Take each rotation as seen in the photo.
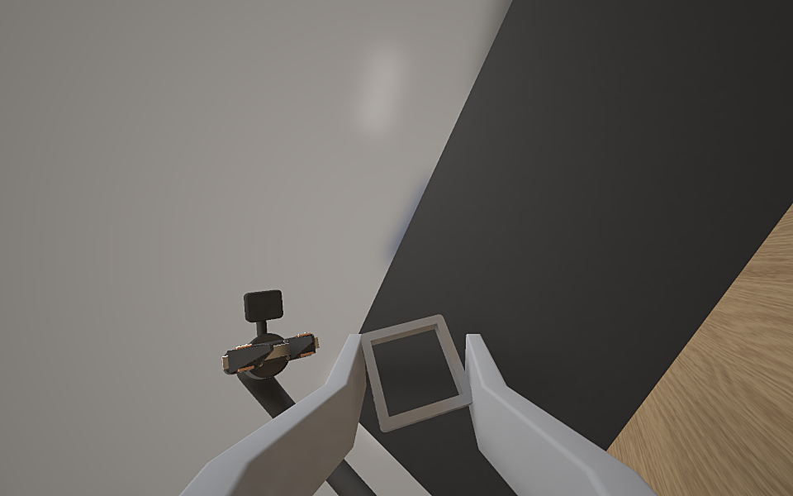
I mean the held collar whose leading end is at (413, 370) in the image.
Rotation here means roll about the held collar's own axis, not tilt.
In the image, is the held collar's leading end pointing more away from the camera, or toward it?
Away
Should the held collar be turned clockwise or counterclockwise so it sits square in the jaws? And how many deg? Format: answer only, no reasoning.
Clockwise, 17 degrees
